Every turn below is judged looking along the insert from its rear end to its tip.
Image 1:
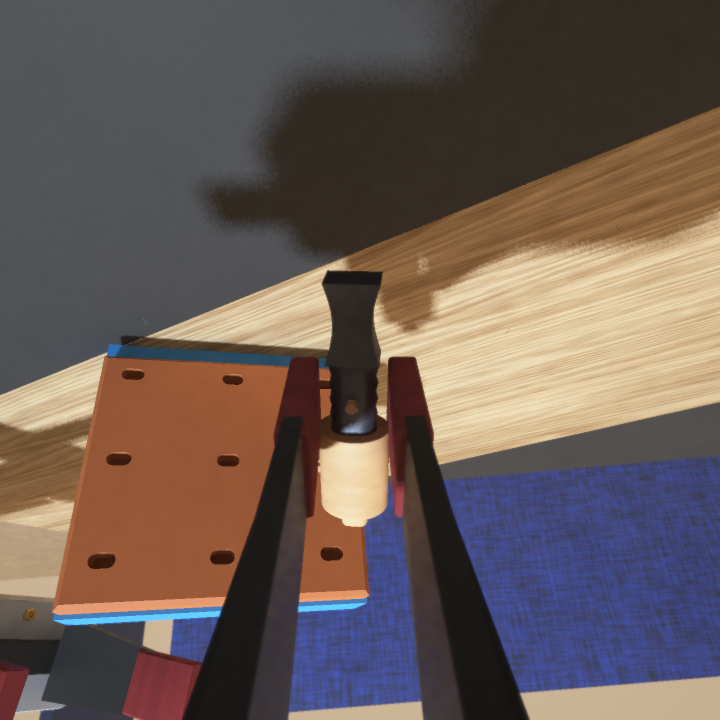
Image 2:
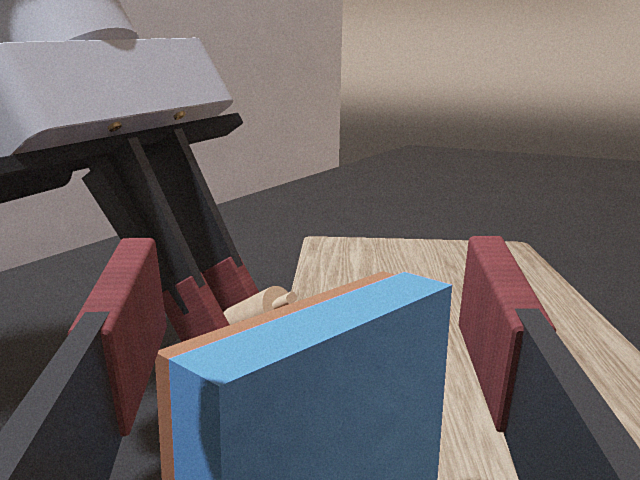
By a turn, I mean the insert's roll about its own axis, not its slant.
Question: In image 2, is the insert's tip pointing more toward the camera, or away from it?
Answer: Toward
